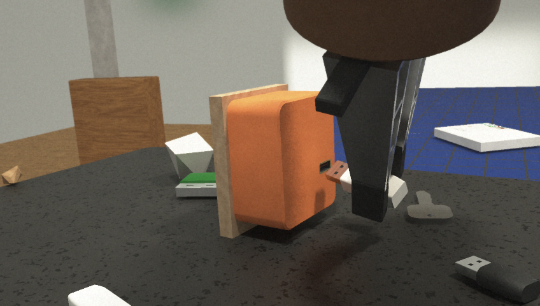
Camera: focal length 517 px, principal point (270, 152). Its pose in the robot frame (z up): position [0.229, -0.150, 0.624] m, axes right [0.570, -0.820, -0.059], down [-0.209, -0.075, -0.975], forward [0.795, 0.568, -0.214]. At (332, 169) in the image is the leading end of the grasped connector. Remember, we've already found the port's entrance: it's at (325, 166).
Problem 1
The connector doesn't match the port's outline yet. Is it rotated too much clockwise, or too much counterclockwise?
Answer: It's rotated too much counterclockwise.
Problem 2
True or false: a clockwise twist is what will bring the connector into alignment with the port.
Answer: True
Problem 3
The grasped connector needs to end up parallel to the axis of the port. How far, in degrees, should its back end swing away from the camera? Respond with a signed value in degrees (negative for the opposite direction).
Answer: 9
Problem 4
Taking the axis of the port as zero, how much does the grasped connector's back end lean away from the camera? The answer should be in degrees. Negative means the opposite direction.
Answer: -9
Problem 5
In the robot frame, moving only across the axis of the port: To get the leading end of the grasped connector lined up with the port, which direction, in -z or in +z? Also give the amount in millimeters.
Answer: +z, 0.1 mm
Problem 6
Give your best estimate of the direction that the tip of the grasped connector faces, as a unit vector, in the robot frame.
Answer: [0.21, 0.97, 0.15]
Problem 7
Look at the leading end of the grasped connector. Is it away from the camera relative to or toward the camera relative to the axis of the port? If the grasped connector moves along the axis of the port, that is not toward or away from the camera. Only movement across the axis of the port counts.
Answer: Toward
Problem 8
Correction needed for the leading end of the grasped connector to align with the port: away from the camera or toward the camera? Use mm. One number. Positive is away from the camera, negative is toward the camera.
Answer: 4.3
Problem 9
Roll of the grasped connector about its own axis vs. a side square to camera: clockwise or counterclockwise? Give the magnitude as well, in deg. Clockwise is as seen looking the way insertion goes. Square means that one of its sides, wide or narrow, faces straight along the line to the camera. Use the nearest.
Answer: Clockwise, 33 degrees
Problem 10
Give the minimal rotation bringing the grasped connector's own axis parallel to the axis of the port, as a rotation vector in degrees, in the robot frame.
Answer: [-9, 0, 12]
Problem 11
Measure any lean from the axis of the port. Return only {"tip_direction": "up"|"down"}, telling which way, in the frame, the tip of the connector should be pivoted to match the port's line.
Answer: {"tip_direction": "down"}
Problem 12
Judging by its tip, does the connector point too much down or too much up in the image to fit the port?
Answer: up
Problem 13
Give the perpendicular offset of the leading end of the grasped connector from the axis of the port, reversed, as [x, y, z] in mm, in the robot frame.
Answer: [4.5, 0.0, 0.1]
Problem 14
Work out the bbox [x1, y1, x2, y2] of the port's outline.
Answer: [319, 160, 330, 172]
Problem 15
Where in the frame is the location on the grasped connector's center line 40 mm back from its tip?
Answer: (392, 192)
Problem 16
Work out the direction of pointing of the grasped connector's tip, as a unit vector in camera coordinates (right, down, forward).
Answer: [-0.68, -0.26, 0.68]
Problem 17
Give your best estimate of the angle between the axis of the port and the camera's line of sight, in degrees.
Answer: 62 degrees
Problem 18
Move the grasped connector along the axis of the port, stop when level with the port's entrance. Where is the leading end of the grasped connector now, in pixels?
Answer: (321, 168)
